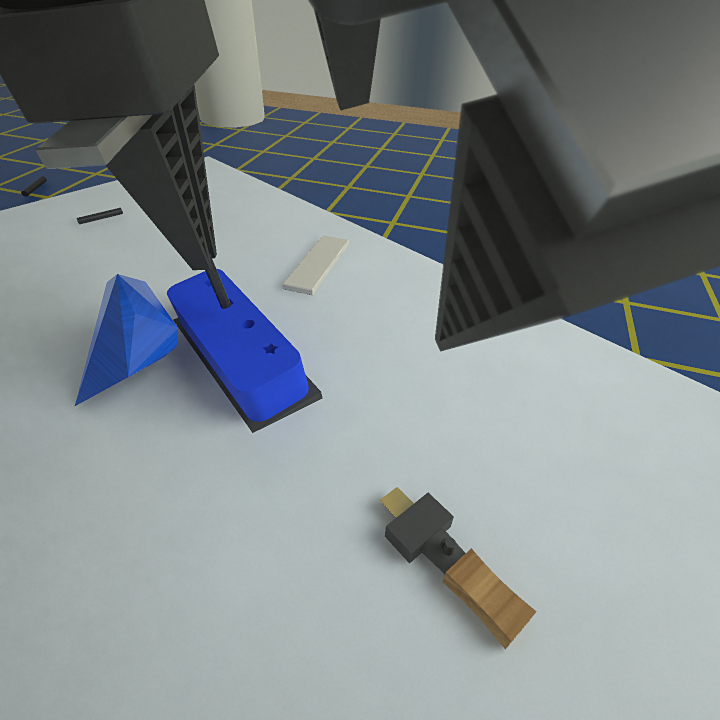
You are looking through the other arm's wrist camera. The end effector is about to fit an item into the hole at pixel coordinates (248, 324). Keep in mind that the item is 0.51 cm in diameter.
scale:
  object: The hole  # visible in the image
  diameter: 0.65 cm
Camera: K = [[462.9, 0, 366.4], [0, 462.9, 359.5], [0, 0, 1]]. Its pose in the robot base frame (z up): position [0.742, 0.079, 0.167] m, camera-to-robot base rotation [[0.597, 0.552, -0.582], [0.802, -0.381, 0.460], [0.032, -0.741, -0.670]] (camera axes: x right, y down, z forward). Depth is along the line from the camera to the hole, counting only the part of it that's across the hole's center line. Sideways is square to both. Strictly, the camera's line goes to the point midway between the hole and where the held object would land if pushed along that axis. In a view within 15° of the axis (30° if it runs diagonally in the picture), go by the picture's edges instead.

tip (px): [226, 305]
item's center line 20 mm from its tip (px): [210, 270]
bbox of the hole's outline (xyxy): [241, 319, 254, 328]
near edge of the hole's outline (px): [249, 328]
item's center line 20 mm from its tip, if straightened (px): [213, 272]
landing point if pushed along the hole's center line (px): [230, 317]

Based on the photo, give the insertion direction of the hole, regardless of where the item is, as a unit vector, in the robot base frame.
[0.00, 0.14, -0.99]

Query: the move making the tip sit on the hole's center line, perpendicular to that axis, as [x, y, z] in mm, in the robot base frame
[11.0, 4.5, 0.6]

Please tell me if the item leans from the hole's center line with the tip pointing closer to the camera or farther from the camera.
closer

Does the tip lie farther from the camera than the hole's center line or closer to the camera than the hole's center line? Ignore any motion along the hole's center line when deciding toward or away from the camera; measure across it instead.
farther

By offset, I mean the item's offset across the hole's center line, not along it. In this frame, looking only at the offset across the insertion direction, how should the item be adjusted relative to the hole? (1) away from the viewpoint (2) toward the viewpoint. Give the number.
2

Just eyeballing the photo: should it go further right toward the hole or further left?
It should go further right.

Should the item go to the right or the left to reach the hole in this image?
The right

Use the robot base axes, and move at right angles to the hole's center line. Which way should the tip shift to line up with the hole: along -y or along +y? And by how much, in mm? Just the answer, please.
+y, 4.5 mm
